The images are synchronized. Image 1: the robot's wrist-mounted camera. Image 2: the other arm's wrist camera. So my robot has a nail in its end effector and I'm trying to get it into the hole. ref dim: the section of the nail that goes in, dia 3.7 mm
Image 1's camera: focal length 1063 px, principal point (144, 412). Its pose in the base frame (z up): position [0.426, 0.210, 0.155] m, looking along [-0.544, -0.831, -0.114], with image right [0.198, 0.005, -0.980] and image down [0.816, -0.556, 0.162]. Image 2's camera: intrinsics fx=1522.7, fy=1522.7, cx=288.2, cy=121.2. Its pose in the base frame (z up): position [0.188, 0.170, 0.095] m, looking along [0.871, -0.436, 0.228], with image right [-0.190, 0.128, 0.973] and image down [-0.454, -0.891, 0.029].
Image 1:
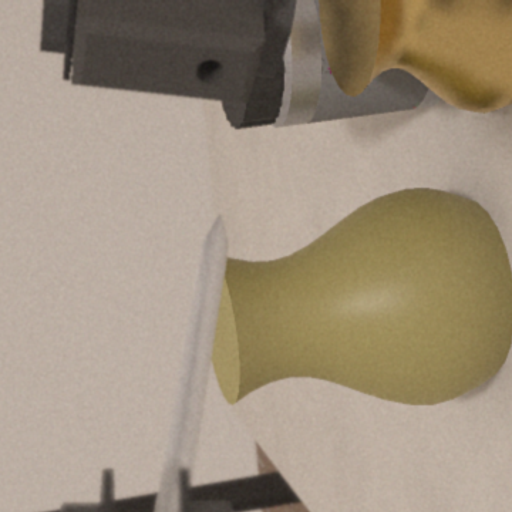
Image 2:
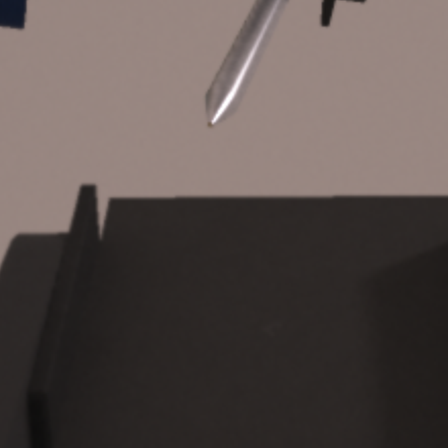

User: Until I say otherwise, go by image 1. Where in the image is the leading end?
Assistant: (220, 216)

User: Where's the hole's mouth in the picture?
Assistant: (210, 71)

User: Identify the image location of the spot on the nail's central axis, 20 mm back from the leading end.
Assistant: (201, 327)

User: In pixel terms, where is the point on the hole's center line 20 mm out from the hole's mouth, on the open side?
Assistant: (215, 163)

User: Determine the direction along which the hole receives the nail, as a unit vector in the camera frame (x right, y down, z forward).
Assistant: [-0.01, -0.83, 0.56]

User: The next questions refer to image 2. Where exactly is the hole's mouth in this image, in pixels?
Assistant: (202, 249)

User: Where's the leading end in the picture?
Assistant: (210, 124)

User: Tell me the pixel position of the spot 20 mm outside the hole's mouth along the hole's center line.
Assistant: (213, 142)

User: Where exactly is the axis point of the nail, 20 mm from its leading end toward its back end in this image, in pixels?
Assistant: (247, 51)

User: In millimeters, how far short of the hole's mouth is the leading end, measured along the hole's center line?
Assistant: 28 mm

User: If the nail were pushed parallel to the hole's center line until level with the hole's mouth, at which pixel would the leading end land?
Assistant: (195, 270)

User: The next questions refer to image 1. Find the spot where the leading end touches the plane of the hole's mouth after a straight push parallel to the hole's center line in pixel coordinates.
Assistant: (211, 83)

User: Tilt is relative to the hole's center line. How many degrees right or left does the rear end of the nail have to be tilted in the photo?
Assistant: 9° right.

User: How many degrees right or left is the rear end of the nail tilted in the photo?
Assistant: 9° left.

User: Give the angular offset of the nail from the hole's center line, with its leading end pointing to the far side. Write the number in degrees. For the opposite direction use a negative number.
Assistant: 1

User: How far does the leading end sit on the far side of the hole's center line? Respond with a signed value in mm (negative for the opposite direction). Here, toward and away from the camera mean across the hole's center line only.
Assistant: 2

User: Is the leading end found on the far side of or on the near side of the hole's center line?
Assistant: far side

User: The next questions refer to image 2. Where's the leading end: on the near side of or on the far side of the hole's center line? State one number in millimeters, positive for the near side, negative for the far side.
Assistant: -2

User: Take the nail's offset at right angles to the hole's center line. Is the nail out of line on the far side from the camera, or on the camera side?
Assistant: On the far side from the camera, 2 mm.
